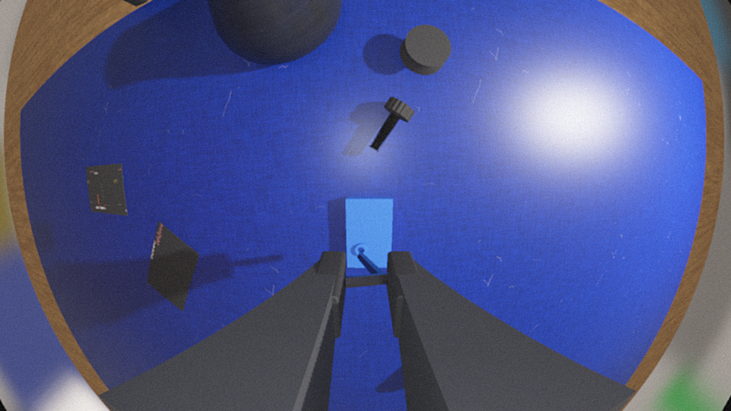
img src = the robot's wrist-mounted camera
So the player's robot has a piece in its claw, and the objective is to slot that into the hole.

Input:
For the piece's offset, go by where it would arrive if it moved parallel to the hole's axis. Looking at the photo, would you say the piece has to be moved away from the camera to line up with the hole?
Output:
Yes
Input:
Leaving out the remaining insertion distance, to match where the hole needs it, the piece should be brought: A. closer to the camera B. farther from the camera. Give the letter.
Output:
B
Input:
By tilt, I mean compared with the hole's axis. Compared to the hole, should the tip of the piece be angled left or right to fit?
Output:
Right.
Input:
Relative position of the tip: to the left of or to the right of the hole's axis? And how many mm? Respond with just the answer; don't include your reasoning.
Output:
right, 0.2 mm
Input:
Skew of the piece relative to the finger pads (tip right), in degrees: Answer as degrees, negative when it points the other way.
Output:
-12.2
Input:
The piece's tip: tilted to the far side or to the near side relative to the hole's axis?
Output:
far side
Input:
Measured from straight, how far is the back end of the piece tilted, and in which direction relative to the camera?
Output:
13.2°, toward the camera
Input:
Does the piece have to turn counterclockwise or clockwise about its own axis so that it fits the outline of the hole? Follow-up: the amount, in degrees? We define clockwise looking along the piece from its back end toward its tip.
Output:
Unclear from this view: somewhere between 31.0° clockwise and 4.0° counterclockwise. I'd look again from closer, or from another side.
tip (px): (361, 256)
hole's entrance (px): (360, 250)
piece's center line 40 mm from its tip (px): (378, 275)
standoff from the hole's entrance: 27.8 mm
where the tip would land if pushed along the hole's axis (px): (361, 239)
